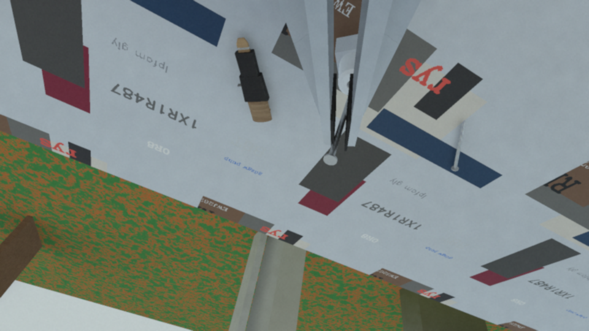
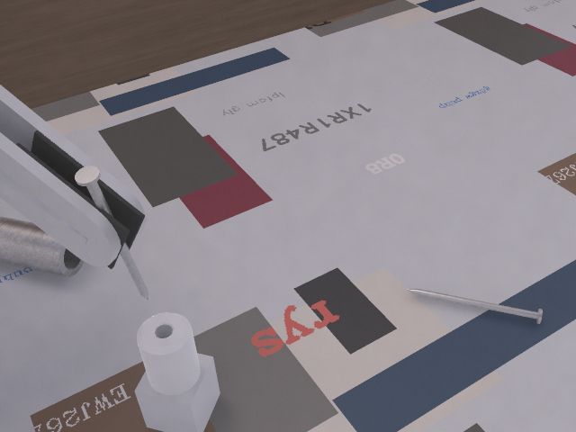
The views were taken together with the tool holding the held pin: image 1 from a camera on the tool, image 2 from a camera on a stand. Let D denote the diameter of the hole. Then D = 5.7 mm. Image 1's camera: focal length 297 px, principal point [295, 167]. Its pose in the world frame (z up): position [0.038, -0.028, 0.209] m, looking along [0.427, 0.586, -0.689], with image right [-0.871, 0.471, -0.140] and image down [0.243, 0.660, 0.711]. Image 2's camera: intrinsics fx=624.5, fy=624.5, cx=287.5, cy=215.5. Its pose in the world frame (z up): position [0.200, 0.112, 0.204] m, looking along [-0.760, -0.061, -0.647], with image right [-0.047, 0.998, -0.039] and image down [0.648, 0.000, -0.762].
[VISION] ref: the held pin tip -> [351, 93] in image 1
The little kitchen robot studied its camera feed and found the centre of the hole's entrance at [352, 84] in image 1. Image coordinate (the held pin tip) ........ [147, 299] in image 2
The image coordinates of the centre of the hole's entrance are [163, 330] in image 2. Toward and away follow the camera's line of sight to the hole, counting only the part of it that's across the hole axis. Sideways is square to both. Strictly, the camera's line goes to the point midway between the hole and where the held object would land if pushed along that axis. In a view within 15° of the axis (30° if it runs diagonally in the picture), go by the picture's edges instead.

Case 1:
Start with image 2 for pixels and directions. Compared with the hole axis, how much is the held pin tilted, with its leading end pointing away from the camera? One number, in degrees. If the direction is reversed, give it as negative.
+6
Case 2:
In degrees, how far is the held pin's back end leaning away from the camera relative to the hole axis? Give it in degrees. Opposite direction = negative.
-6
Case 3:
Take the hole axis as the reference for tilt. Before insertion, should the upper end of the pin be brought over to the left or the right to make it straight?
right
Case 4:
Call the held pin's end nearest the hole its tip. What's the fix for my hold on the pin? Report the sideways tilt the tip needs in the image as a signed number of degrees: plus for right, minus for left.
-6°
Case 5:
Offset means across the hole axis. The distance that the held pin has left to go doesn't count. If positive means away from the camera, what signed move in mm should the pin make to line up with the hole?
-1.7 mm
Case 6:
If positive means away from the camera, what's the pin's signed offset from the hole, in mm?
+1.7 mm
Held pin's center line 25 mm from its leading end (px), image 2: [123, 250]
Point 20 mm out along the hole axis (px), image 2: [152, 287]
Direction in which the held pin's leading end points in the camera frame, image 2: [0.10, 0.66, 0.75]
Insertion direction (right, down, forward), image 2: [0.04, 0.76, 0.65]
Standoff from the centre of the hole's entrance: 13.8 mm
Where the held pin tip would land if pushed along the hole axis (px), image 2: [155, 328]
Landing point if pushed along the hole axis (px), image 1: [351, 80]
